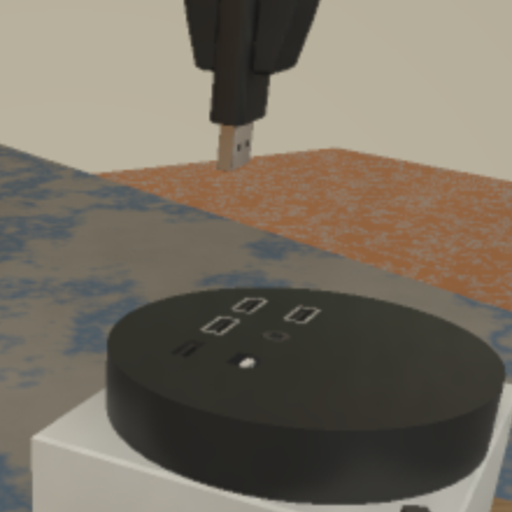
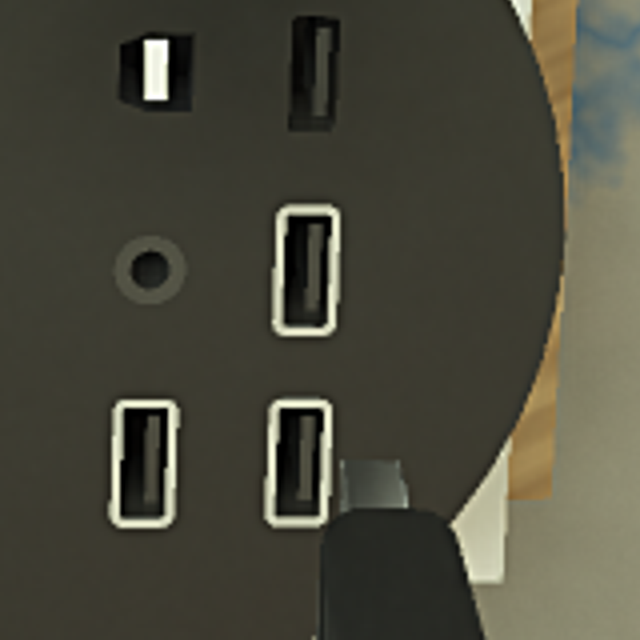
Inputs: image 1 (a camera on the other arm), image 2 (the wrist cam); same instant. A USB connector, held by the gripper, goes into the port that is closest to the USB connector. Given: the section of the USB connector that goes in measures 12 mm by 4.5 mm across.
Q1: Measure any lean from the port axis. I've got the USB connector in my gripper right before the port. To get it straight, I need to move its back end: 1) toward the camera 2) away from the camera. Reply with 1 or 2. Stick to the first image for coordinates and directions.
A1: 2
